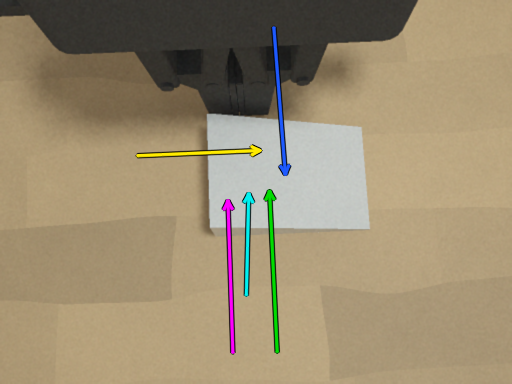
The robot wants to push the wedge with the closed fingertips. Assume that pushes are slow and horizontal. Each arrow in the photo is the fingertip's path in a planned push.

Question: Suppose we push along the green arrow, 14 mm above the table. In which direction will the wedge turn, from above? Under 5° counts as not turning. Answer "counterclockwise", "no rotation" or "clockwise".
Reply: no rotation
